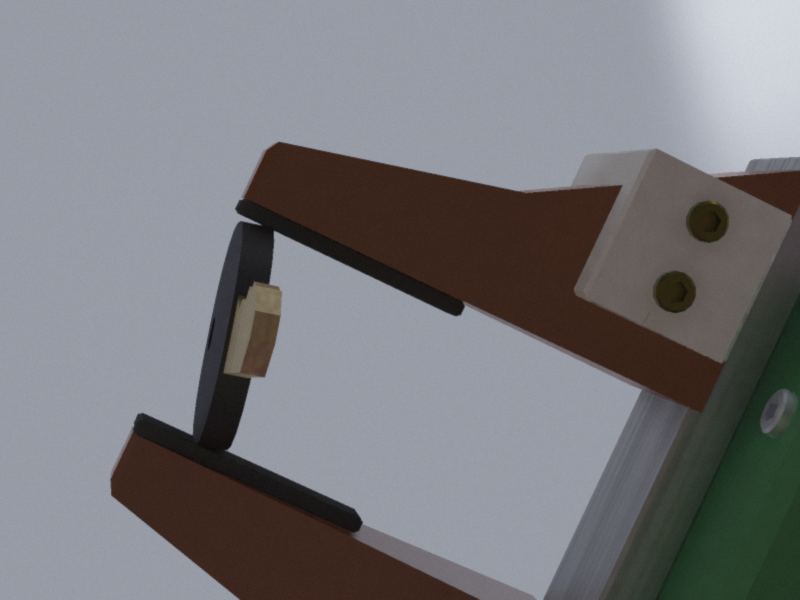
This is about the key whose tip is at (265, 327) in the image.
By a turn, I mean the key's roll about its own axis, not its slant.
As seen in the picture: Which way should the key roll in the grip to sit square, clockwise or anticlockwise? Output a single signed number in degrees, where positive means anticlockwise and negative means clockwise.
-14
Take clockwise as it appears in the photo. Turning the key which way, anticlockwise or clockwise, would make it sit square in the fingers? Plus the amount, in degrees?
Clockwise, 14 degrees
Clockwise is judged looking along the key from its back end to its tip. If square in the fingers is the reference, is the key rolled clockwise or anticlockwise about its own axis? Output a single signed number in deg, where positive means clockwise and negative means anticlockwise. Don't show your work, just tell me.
14
